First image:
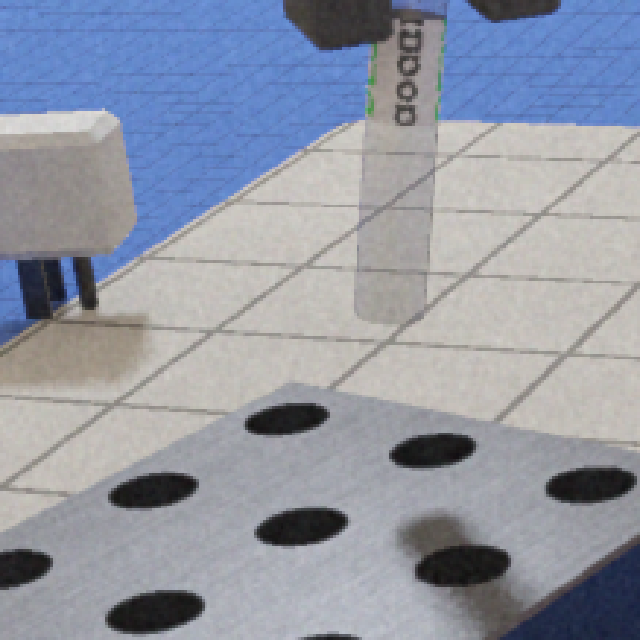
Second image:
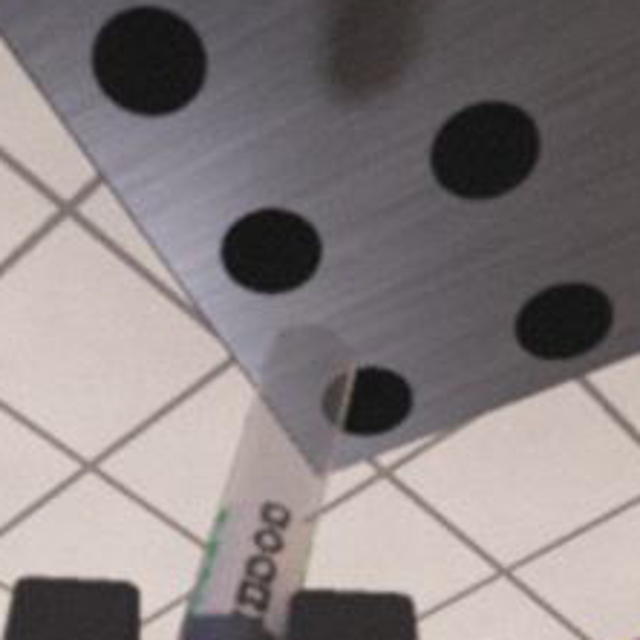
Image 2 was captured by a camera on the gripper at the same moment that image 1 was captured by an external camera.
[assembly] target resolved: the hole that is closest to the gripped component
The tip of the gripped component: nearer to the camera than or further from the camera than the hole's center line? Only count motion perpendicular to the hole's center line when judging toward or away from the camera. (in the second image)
Nearer
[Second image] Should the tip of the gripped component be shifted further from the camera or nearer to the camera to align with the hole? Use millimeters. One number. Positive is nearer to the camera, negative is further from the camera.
-1.0
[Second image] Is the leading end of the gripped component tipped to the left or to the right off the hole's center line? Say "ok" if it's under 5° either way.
Right
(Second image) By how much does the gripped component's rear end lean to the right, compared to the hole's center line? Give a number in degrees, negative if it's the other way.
-12.1
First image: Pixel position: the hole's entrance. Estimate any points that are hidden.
[433, 450]
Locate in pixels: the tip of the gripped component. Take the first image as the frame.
[388, 317]
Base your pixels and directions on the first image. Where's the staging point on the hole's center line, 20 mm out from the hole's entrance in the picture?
[419, 346]
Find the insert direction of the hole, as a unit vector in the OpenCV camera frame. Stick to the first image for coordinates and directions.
[0.08, 0.89, 0.45]
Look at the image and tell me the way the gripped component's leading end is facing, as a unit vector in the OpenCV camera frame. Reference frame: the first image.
[-0.11, 0.93, 0.36]
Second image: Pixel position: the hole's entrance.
[271, 252]
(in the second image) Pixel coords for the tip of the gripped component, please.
[312, 356]
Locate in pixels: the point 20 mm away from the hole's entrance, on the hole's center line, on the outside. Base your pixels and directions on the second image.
[273, 332]
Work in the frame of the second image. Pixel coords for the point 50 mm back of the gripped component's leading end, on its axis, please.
[235, 633]
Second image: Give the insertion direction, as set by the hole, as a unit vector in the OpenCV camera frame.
[0.00, -0.73, 0.69]
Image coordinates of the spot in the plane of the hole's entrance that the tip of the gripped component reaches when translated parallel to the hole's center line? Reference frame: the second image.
[305, 245]
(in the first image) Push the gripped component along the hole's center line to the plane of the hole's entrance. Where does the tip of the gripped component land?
[408, 460]
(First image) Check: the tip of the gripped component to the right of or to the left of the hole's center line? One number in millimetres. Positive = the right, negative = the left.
-4.7
